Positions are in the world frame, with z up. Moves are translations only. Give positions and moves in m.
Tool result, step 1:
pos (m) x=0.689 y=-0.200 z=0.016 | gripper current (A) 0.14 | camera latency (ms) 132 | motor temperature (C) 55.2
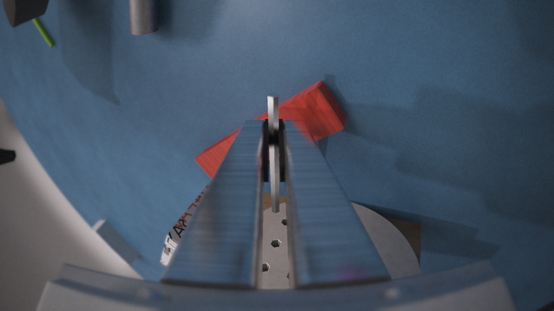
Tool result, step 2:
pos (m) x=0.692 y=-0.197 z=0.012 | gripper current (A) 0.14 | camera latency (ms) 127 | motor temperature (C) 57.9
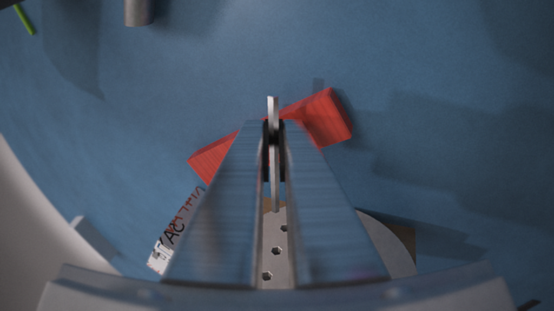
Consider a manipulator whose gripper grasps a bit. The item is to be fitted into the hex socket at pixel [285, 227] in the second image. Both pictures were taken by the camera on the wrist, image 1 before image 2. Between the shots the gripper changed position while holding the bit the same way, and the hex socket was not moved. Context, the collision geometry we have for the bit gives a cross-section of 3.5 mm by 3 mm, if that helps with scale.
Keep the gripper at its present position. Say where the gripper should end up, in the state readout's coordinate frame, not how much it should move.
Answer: x=0.692 y=-0.197 z=0.012
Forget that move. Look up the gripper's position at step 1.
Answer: x=0.689 y=-0.200 z=0.016
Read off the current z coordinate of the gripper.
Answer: 0.012
